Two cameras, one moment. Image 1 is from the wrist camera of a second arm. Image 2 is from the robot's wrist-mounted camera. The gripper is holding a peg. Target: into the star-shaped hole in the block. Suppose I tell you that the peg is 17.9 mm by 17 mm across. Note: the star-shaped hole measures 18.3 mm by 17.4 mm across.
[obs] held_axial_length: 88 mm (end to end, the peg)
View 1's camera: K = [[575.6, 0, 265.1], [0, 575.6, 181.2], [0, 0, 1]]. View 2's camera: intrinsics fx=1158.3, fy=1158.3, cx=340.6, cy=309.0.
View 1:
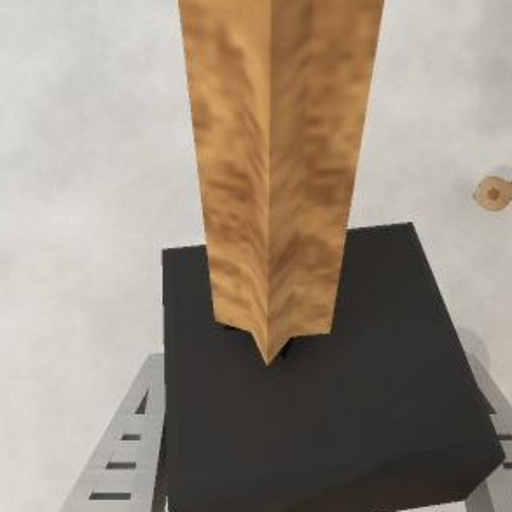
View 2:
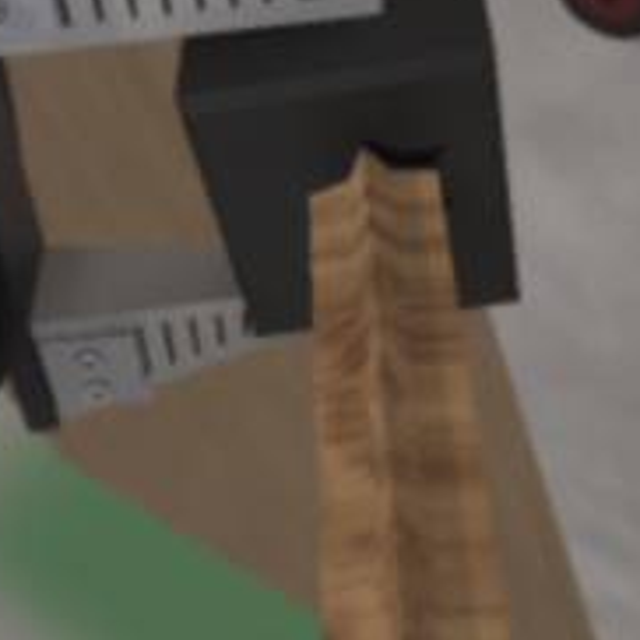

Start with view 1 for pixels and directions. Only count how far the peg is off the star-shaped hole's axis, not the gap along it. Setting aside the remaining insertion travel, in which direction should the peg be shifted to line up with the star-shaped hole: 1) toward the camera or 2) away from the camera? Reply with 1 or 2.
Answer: 2

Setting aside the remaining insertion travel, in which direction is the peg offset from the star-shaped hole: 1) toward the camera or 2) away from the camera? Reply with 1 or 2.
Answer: 1

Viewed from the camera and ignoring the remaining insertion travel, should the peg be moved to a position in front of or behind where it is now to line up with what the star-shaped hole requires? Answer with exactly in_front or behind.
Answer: behind

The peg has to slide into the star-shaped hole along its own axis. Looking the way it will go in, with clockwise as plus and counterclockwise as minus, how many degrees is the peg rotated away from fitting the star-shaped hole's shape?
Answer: +15°
